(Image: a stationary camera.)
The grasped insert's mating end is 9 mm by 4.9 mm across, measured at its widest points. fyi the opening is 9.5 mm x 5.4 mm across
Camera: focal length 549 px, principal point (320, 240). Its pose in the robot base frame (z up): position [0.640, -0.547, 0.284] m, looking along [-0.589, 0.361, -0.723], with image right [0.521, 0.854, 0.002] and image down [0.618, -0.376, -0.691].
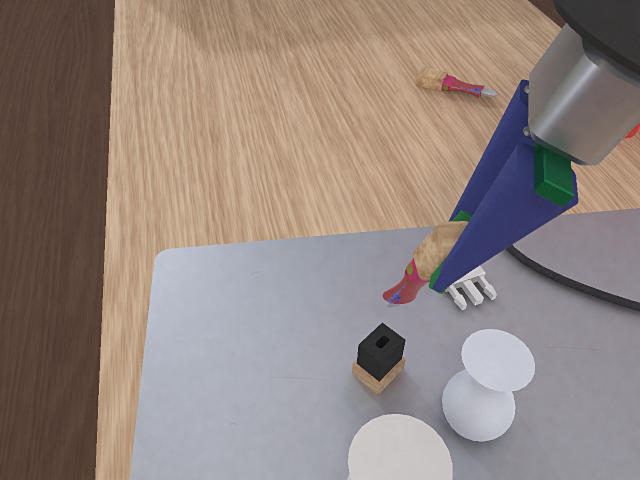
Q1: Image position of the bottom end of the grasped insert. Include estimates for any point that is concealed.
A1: (389, 305)

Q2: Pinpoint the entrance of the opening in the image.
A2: (382, 341)

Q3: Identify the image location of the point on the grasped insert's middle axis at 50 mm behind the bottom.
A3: (425, 270)

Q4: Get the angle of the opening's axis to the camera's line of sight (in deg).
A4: 34°

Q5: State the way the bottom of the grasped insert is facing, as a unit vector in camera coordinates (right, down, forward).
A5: [-0.26, 0.46, 0.85]

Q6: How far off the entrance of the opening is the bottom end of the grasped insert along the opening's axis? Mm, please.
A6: 27.6 mm

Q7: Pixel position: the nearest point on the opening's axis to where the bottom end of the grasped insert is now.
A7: (386, 315)

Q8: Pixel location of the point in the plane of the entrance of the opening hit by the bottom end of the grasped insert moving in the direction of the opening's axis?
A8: (385, 332)

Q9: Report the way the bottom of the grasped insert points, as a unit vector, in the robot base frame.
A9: [-0.35, -0.09, -0.93]

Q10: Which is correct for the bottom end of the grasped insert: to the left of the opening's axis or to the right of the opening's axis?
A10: right

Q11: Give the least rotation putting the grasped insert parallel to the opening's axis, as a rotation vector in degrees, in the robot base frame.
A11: [5, -20, 0]

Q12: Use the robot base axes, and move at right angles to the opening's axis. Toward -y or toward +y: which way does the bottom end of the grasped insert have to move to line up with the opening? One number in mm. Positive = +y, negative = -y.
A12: -5.5

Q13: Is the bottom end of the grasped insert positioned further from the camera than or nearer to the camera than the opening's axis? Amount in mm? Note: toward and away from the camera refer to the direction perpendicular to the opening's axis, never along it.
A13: further, 7.0 mm

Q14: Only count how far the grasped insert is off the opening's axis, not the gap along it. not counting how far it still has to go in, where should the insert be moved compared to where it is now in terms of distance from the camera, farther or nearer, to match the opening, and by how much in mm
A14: nearer, 7.0 mm

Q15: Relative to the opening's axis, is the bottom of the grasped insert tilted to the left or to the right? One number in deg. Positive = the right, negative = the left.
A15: -18

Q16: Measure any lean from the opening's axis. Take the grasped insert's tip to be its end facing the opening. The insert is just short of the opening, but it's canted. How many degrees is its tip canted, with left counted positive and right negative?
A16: +18°

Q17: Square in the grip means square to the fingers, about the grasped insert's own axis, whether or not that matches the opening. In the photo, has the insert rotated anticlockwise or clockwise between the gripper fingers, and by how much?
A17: It has rotated 33° anticlockwise between the fingers.

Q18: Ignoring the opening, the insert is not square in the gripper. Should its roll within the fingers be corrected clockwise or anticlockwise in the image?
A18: Clockwise

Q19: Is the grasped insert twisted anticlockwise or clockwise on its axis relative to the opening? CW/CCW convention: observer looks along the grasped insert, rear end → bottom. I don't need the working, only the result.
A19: clockwise

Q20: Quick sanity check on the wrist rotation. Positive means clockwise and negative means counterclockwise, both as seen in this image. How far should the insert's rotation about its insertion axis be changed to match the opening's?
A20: -33°

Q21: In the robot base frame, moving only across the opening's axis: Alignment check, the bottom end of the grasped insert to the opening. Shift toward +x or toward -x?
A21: +x

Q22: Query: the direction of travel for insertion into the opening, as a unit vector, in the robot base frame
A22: [0.00, 0.00, -1.00]

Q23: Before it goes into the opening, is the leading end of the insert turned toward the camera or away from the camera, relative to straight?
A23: away

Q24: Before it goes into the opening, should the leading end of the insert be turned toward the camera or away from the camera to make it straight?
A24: toward

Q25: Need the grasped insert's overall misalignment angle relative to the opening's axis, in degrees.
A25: 21°
